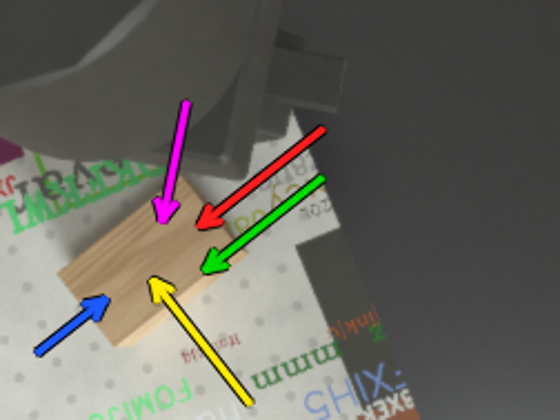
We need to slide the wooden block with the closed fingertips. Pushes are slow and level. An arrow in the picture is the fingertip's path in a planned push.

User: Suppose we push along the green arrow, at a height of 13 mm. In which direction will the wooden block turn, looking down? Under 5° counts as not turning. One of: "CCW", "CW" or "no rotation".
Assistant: CW
